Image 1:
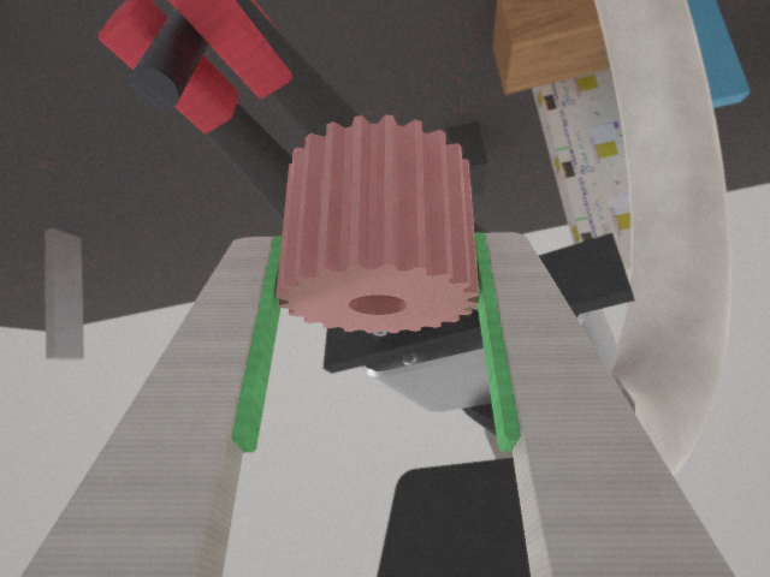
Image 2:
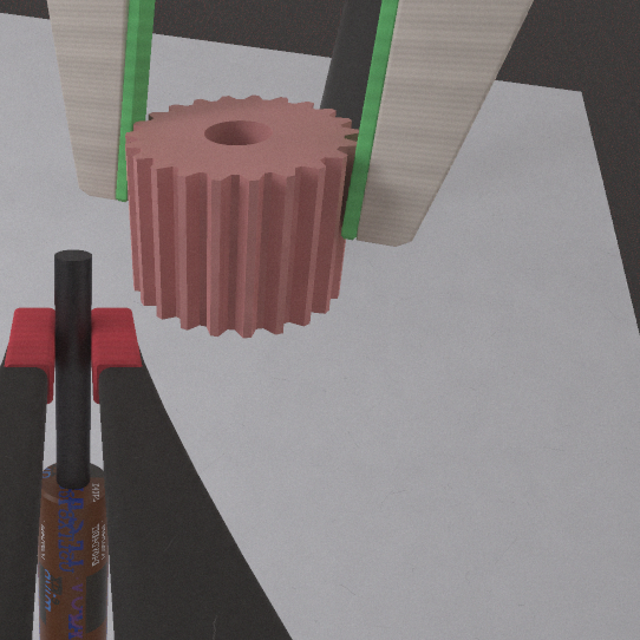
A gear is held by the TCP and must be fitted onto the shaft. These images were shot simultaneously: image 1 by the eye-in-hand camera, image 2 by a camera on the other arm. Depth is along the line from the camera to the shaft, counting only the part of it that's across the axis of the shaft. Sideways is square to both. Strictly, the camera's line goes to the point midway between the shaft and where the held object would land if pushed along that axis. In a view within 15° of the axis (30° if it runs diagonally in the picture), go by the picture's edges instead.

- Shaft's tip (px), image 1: (154, 89)
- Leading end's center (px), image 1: (379, 179)
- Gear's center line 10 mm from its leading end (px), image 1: (378, 239)
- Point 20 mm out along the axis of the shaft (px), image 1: (93, 190)
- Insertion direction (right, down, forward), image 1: [0.04, -0.81, 0.58]
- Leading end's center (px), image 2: (233, 276)
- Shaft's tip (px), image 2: (73, 255)
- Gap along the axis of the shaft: 4.9 mm
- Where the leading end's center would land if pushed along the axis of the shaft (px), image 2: (230, 312)
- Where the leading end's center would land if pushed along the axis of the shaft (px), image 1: (380, 157)

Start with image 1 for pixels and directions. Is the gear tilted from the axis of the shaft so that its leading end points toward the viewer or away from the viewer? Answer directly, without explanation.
Toward

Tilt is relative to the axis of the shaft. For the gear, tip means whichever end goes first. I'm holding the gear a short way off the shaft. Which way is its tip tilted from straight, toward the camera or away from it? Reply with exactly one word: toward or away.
toward

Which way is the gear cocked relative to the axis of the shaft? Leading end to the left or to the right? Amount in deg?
7.5 degrees left

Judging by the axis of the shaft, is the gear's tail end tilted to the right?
Yes

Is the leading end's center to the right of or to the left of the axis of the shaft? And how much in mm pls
32.3 mm right

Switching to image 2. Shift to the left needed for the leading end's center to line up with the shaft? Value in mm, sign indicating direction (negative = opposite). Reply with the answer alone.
23.3

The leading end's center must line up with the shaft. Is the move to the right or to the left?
Left
